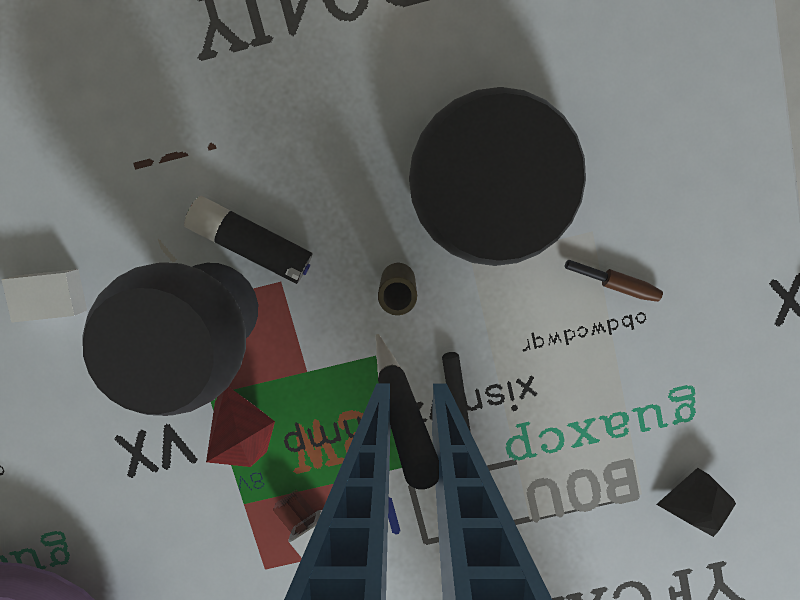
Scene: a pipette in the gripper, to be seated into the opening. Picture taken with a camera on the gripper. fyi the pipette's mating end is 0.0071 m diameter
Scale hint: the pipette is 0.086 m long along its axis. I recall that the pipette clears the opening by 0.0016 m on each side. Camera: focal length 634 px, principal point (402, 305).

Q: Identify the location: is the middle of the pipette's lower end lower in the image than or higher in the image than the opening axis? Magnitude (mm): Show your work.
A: Tip at (377, 336), opening at (397, 296)
Gap along the axis ≈ 29.8 mm
Pushed straight in, it lands at (380, 315)
Its miss has a component of 19.6 px toward the bottom of the picture
Scale that way ≈ 2.7 px/mm
Offset = 19.6 / 2.7 = 7.3 mm
Answer: 7.3 mm lower
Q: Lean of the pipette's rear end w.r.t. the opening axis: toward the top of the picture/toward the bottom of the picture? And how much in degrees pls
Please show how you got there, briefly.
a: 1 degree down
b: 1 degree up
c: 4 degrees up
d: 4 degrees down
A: Tip at (377, 336)
50 mm back along its center line: (398, 399)
If it were straight, that would be at (369, 387)
The difference has a component of 12.5 px toward the bottom of the picture
At about 3.95 px/mm, that's 12.5 / 3.95 = 3.2 mm
Its rear end leans asin(3.2 / 50) = 4° that way, so its tip points toward the top of the picture
Answer: d
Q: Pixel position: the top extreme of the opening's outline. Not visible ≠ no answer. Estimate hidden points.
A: (397, 282)
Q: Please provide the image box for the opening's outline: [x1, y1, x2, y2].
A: [383, 282, 411, 310]
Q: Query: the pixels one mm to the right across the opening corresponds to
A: 2.8
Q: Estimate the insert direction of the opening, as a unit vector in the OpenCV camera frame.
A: [0.00, -0.20, 0.98]
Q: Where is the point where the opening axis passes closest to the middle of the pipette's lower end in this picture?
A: (396, 313)
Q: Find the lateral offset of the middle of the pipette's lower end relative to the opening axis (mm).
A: 9.5
